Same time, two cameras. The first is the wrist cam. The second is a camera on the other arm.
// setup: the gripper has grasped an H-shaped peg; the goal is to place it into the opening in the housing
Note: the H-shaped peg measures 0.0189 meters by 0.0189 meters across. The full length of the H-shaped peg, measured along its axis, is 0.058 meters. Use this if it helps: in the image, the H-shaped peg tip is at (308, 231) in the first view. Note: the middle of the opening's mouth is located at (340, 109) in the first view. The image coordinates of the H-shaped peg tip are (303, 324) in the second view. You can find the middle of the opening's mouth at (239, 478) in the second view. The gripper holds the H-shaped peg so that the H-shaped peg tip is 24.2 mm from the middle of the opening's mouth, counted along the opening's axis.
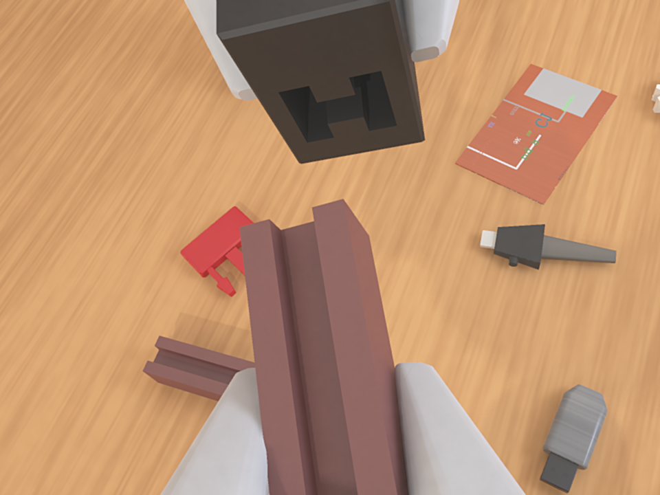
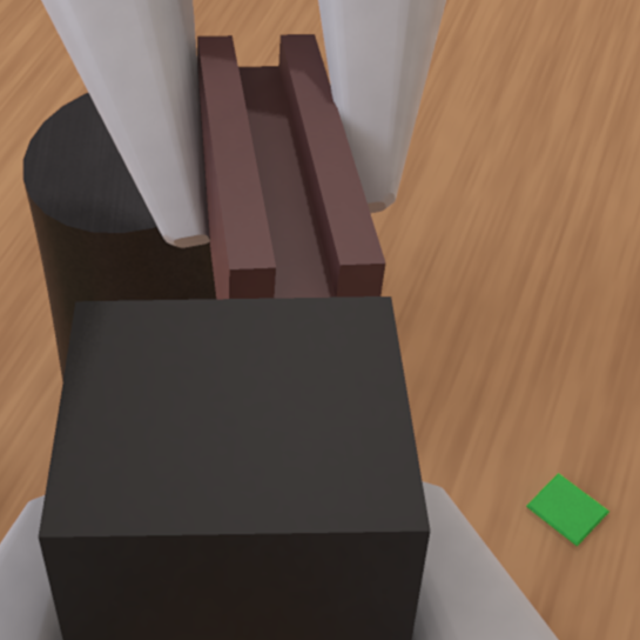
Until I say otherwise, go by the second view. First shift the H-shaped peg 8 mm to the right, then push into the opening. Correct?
Not yet. That move goes the wrong way. Swing the H-shaped peg's back end 5.1° to the right, pivoting on its tip. Roll it 2.5° clockwise, as seen from its back end. Shift the H-shaped peg 8 mm to the left. Then push it straight in.
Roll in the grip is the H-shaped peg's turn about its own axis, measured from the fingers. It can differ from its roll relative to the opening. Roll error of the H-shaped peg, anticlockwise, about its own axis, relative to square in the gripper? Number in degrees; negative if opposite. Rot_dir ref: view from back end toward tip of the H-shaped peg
16.0
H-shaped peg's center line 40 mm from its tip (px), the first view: (343, 458)
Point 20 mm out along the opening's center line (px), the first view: (348, 203)
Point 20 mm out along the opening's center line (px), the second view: (238, 348)
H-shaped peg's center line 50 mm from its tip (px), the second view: (259, 113)
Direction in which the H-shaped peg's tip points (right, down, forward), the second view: [0.10, 0.66, -0.75]
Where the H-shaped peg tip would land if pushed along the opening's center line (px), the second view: (314, 478)
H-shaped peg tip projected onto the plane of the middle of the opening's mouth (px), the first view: (301, 118)
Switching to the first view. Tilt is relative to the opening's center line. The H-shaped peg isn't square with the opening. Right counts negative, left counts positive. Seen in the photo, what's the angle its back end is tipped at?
-5.1°
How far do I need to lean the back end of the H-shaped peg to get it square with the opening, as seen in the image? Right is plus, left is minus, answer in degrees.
-5.1°
